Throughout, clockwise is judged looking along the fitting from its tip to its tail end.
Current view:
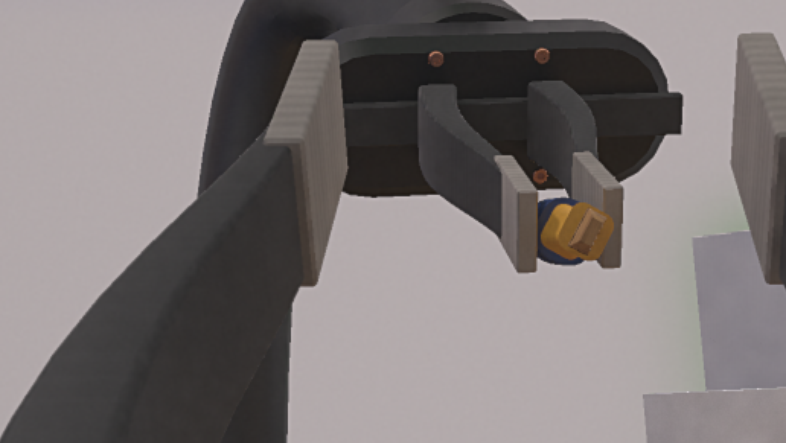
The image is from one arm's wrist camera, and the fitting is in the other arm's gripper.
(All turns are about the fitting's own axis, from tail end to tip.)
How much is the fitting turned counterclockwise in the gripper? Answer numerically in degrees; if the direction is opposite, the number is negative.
-31
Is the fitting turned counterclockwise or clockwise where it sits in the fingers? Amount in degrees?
31° clockwise
